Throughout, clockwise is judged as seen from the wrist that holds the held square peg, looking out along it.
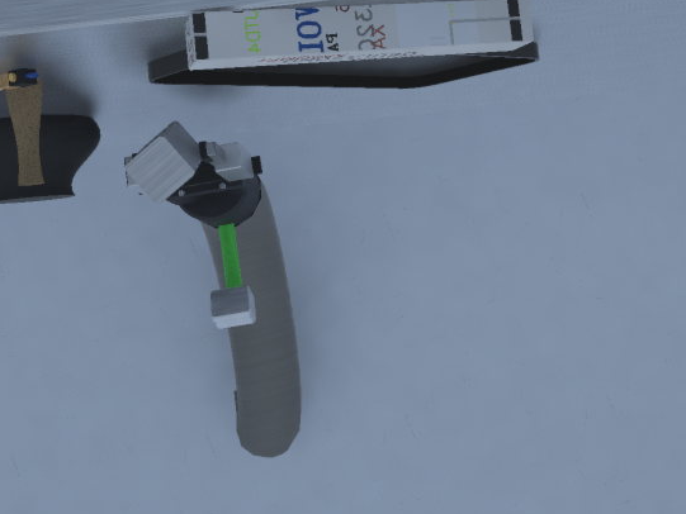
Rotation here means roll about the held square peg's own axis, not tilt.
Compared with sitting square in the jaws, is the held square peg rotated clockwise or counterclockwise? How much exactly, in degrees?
30° clockwise
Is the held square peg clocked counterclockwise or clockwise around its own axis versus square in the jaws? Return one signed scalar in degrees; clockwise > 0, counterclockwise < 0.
30
